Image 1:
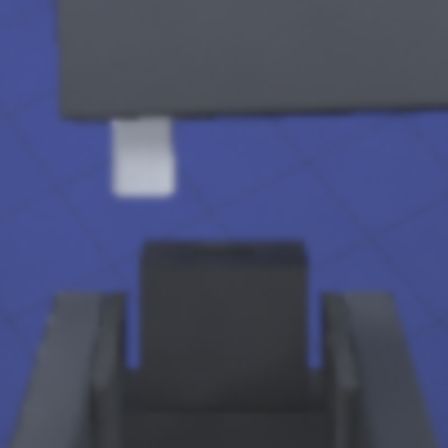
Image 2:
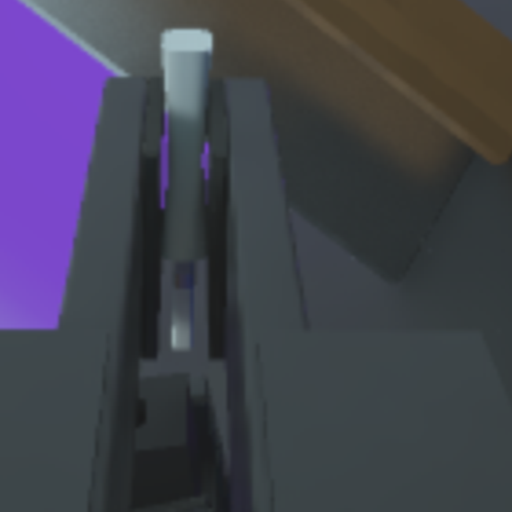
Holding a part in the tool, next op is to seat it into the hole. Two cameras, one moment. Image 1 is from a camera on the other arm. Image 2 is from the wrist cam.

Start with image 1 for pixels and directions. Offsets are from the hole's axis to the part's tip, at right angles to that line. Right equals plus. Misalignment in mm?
-6.6 mm
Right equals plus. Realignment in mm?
6.6 mm
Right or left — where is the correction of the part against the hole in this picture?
Right
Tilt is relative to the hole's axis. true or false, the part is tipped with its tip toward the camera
true
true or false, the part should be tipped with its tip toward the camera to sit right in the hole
false
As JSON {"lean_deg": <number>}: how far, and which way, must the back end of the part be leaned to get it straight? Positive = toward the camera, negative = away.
{"lean_deg": 8}
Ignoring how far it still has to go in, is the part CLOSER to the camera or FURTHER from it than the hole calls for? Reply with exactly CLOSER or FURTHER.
FURTHER
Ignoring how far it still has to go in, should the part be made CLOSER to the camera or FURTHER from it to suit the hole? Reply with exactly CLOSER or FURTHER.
CLOSER
